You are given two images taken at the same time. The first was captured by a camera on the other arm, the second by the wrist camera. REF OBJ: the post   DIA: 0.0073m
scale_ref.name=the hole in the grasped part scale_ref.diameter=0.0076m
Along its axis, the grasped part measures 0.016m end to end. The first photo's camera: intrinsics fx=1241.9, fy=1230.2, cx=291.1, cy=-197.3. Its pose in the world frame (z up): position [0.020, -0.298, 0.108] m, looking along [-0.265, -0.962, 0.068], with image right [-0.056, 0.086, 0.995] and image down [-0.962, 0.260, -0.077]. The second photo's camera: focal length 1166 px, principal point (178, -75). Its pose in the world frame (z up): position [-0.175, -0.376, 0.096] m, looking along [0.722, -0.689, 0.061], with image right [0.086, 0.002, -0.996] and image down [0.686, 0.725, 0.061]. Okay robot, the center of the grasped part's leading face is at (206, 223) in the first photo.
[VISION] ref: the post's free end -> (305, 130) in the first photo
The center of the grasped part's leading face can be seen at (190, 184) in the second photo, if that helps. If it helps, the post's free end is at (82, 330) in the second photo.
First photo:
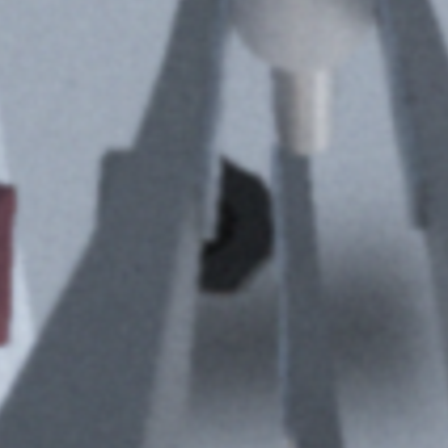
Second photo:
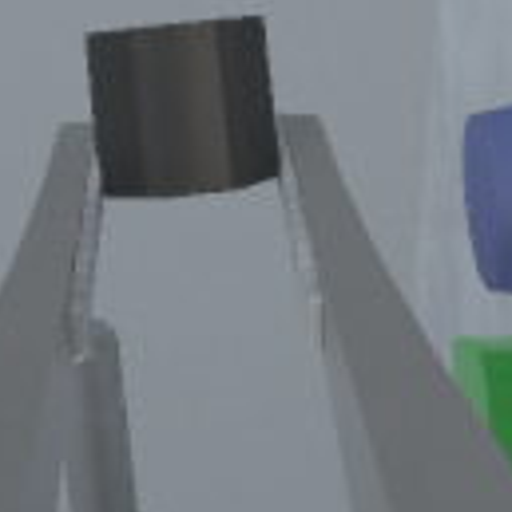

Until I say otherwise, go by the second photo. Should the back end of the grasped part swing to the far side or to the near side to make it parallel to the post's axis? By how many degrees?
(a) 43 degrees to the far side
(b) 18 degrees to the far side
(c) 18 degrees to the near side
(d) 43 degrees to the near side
c
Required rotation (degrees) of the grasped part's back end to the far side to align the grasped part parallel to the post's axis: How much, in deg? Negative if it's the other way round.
-18
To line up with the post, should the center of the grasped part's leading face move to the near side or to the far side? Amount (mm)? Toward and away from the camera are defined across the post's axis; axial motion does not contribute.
5.0 mm to the far side
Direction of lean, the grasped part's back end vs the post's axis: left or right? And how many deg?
0 degrees
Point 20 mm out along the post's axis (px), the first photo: (306, 197)
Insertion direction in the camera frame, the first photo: [-0.02, -0.65, -0.76]
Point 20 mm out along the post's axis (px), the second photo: (61, 155)
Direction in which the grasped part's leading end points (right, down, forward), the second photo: [0.11, 0.99, -0.10]
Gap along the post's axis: 17.3 mm
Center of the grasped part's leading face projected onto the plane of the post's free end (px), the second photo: (205, 340)
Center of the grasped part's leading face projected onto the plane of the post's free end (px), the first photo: (196, 167)
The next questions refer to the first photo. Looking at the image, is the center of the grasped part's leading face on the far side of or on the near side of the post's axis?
Near side
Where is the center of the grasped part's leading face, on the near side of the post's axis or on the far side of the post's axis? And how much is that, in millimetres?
3.1 mm to the near side
